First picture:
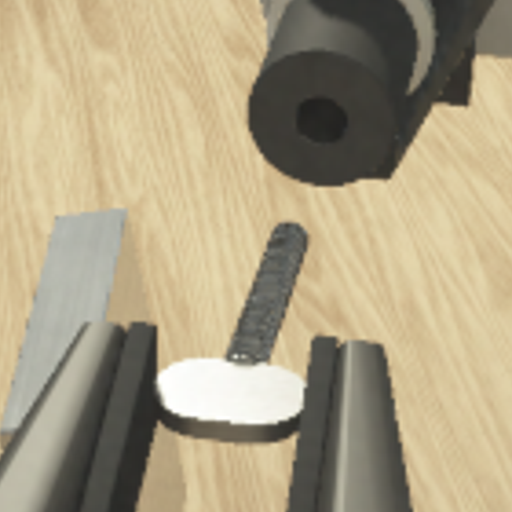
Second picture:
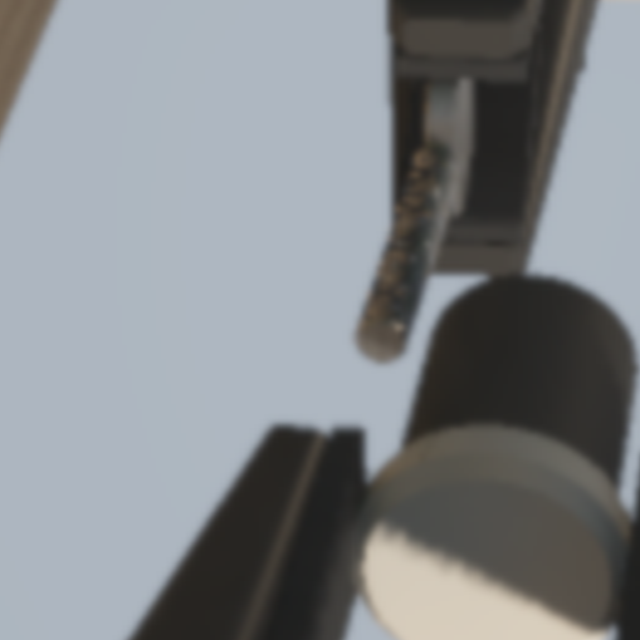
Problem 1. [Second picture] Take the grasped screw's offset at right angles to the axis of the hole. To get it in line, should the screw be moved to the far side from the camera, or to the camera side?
To the camera side, 4.3 mm.

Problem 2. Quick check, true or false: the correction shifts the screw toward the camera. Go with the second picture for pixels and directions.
True

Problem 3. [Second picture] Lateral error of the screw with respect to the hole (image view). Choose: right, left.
Left

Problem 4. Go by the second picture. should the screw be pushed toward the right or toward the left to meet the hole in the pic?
toward the right
